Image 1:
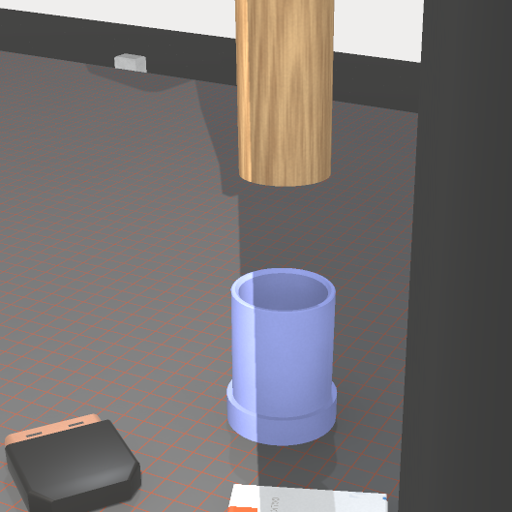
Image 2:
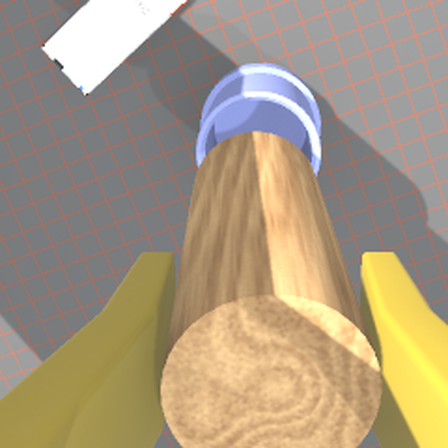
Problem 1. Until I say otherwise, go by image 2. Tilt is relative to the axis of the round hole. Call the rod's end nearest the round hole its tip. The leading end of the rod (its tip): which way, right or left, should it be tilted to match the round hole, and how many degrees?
Right, 2°
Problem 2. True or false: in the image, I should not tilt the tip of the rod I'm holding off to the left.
True
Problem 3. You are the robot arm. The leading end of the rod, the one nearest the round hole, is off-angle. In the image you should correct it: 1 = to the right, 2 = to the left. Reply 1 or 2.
1
